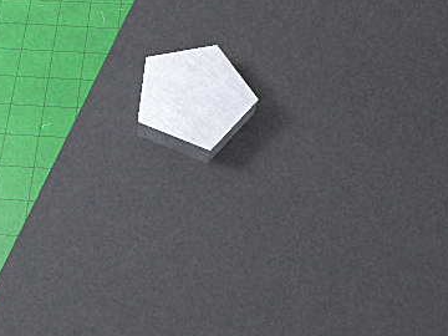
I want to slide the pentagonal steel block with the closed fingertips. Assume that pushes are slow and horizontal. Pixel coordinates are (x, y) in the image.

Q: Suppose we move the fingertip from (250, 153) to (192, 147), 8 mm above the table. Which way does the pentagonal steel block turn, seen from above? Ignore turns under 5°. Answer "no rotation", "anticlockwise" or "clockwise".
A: clockwise
